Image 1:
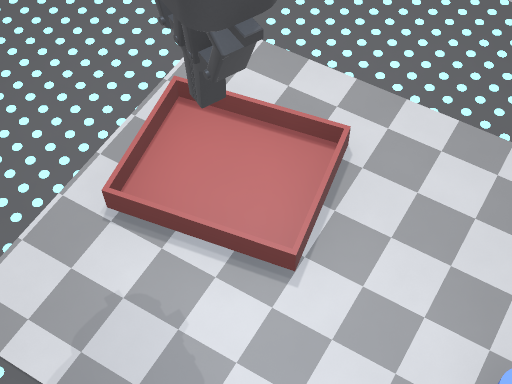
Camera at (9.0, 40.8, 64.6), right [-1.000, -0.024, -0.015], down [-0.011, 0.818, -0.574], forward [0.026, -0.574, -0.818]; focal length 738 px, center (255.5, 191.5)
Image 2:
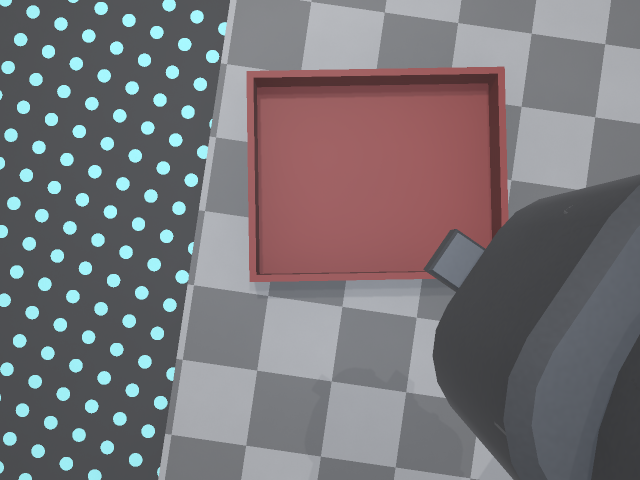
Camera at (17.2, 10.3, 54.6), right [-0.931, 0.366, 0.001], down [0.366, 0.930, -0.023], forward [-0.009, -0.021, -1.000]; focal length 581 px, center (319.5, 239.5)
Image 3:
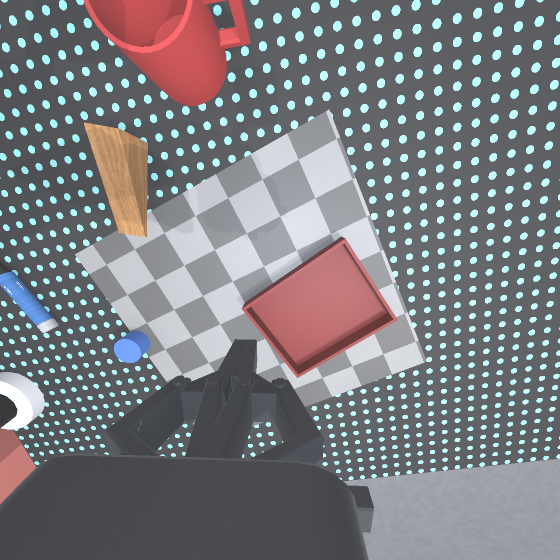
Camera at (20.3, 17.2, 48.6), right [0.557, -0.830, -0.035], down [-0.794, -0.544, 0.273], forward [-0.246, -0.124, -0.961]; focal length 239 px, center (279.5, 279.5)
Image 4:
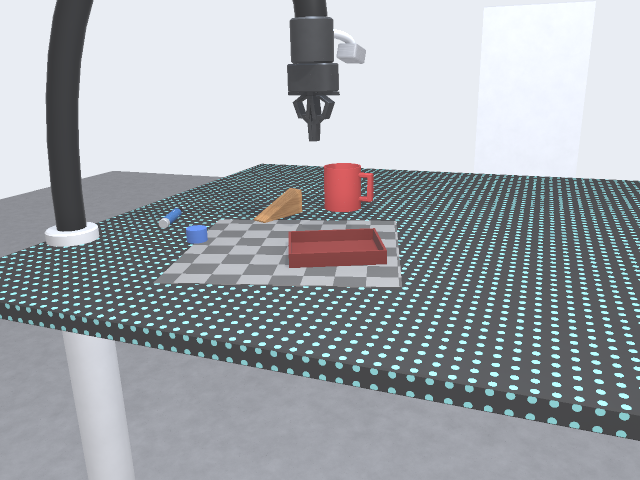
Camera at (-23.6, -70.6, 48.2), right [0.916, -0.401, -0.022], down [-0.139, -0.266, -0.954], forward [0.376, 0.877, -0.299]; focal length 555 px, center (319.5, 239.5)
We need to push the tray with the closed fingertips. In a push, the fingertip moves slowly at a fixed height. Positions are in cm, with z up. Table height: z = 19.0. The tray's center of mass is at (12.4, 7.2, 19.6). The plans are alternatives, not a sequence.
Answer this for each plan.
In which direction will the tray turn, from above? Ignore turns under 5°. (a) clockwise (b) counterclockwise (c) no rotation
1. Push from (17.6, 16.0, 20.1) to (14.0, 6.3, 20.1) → a
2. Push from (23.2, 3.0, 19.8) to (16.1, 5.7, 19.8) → c
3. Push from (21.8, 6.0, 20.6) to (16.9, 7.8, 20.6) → b
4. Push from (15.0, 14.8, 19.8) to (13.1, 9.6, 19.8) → c
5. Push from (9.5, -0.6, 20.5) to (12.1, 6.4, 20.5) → c
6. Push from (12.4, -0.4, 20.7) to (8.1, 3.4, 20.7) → a
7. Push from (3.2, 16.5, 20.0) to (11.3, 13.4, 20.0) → a
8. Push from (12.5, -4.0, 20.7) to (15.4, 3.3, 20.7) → b
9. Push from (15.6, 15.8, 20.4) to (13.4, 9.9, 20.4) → c
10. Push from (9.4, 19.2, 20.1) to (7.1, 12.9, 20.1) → b
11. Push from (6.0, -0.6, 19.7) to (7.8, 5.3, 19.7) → a
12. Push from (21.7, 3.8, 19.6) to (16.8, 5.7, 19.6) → c
